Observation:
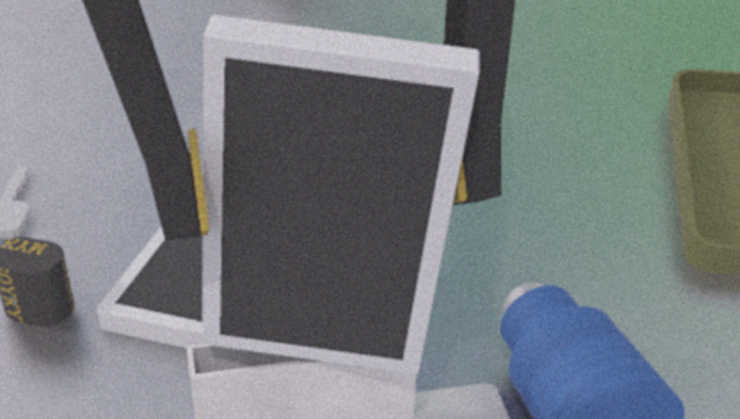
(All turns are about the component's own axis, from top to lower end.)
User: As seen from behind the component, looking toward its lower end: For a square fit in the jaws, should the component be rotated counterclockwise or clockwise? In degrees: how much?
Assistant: counterclockwise, 17°
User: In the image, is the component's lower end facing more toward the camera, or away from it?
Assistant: away
